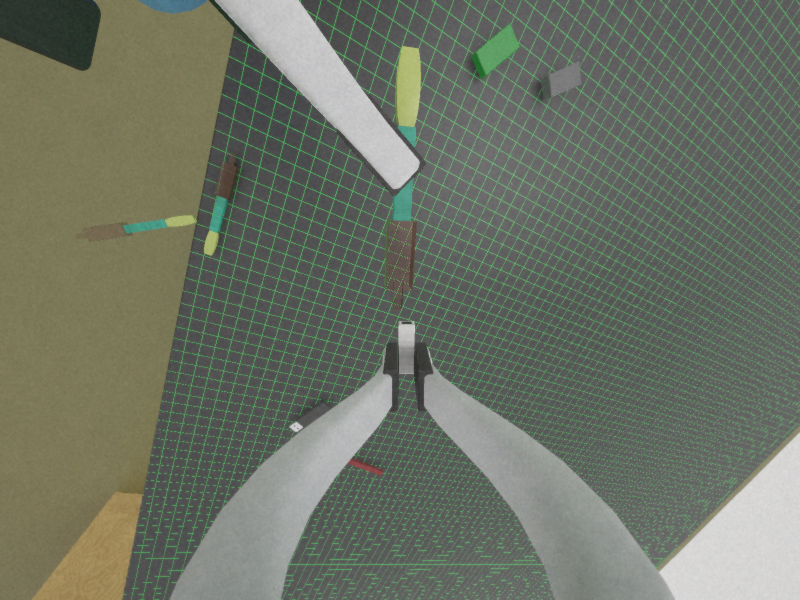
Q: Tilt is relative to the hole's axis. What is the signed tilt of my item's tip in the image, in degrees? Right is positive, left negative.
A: -3°
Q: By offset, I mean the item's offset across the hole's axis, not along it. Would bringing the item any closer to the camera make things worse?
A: No
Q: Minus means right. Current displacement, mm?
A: 4 mm
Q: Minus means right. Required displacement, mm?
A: -4 mm
